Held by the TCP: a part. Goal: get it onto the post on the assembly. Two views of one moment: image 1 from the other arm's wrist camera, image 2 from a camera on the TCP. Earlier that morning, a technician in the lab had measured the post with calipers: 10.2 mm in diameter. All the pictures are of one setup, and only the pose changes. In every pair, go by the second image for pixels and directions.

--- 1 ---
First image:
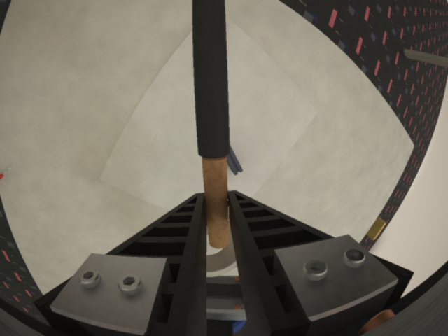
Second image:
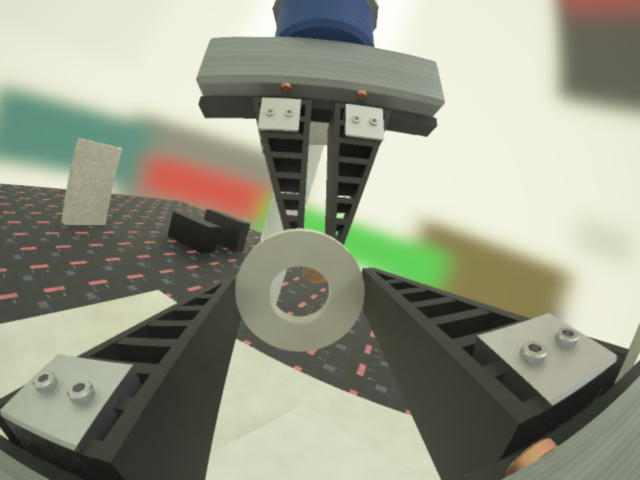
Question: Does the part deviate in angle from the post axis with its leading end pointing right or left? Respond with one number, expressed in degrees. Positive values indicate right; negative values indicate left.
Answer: 1
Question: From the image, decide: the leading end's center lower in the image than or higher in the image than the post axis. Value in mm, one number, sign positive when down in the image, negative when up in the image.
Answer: 6.5
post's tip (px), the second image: (317, 268)
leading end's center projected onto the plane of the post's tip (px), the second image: (299, 288)
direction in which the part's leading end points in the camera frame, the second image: [-0.07, -0.17, 0.98]

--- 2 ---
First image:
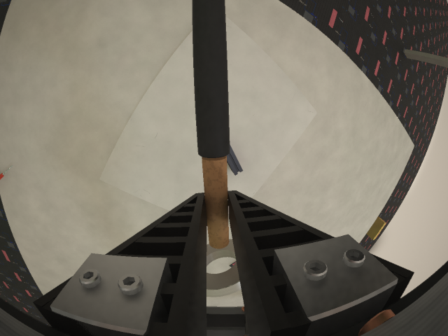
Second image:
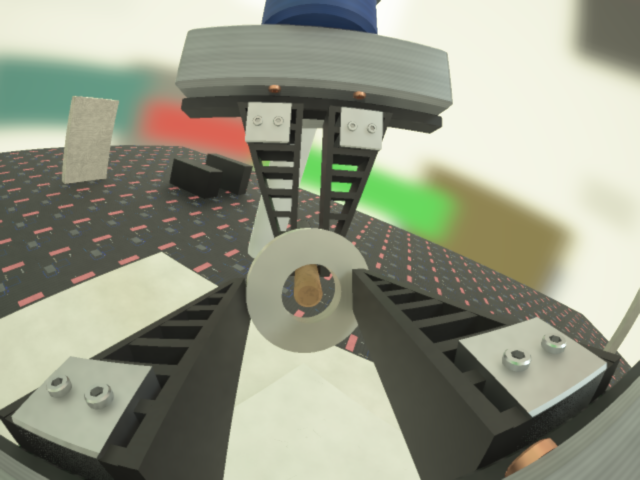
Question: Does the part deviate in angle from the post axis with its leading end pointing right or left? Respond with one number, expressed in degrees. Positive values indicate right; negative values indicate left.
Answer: -14
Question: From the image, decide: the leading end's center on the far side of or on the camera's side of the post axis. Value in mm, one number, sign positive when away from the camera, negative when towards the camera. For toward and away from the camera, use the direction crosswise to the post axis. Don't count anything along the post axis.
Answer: -5.3
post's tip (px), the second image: (308, 295)
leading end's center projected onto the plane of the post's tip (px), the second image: (306, 281)
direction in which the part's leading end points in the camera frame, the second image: [-0.30, -0.08, 0.95]

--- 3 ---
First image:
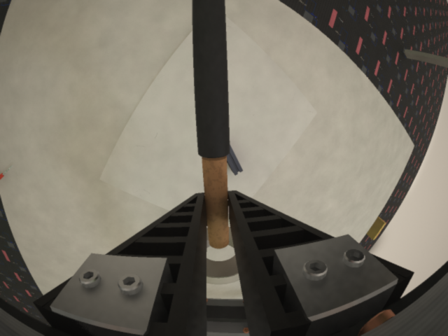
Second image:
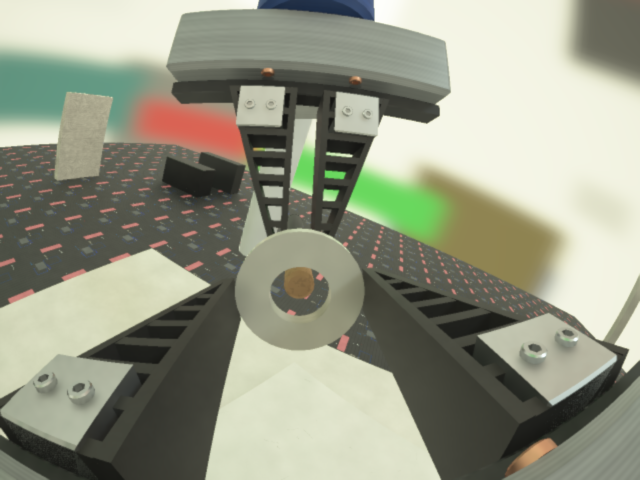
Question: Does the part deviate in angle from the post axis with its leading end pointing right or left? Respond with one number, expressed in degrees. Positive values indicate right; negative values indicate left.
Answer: 0
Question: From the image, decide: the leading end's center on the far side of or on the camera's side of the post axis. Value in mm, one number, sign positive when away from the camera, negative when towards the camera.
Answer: 0.0
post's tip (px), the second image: (299, 286)
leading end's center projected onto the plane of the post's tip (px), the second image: (299, 286)
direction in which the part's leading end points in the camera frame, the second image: [-0.10, -0.21, 0.97]

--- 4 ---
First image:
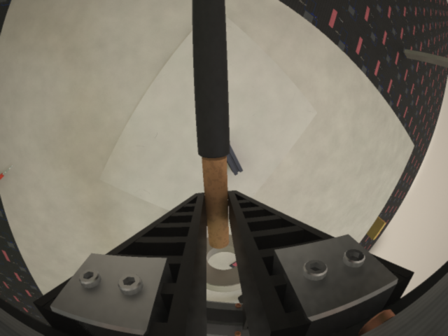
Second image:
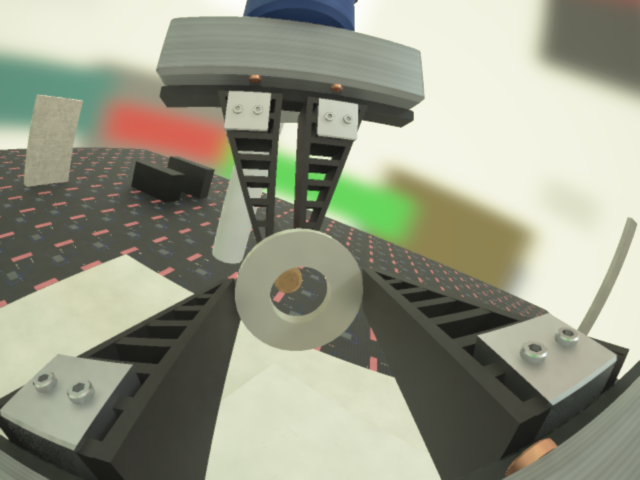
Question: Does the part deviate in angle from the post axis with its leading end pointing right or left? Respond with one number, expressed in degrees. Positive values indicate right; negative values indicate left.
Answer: 0
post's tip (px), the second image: (288, 280)
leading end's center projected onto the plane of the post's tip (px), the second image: (294, 280)
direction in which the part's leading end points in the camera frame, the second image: [-0.21, -0.20, 0.96]
